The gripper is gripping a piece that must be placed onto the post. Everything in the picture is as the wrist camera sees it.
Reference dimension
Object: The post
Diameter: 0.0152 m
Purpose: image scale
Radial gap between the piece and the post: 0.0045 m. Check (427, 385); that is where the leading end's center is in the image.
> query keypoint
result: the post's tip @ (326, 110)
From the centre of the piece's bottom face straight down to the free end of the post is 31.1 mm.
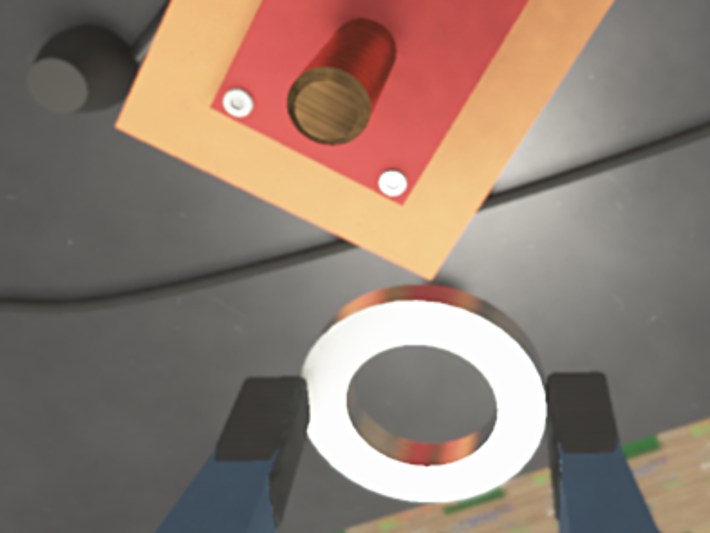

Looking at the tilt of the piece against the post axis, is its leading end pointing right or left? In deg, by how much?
right, 5°
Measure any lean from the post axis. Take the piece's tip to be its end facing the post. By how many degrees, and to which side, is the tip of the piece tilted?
5° to the right
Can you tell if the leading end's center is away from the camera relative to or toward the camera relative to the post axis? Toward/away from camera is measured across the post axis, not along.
away
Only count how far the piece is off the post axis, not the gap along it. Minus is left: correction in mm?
-29.1 mm
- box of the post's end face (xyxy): [295, 81, 358, 139]
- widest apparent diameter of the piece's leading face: 236 px
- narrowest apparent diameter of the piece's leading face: 190 px
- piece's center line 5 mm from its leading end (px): (422, 406)
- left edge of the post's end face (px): (295, 101)
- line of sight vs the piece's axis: 40°
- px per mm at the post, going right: 5.8
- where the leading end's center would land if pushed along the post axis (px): (439, 283)
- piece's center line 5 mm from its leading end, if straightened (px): (425, 406)
